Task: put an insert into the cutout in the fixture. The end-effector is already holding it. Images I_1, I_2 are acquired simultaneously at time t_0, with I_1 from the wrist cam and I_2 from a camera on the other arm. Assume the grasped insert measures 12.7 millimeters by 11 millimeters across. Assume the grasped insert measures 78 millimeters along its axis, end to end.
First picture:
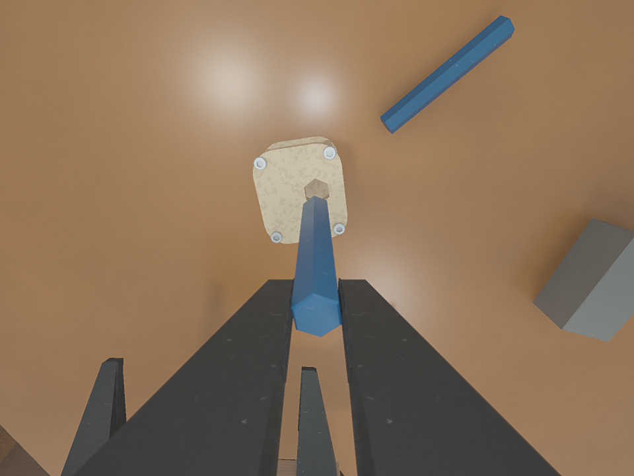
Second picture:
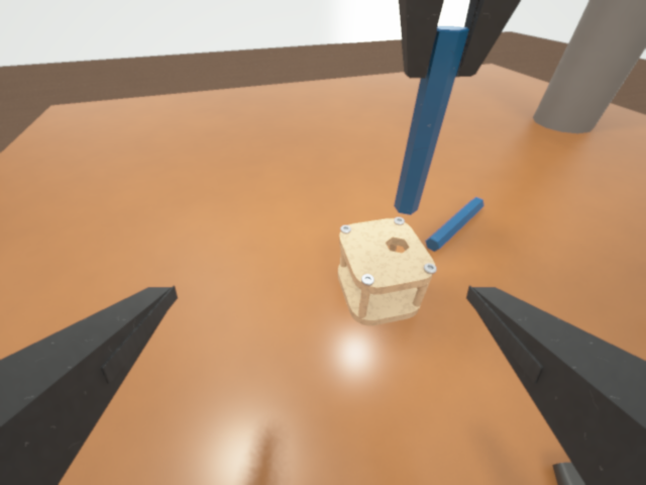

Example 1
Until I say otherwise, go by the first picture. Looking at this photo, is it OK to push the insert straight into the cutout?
Yes. It's lined up and straight, so guide it straight in.
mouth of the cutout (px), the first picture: (316, 191)
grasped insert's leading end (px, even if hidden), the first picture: (316, 208)
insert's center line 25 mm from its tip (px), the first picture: (316, 229)
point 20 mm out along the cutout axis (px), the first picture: (316, 203)
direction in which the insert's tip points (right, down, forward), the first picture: [-0.01, -0.41, 0.91]
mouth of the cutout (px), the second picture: (397, 244)
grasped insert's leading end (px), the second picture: (405, 208)
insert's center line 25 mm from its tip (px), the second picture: (415, 166)
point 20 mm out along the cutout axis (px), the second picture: (403, 218)
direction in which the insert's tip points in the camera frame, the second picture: [0.00, 0.71, 0.70]
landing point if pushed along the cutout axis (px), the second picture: (396, 245)
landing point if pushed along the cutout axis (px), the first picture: (316, 192)
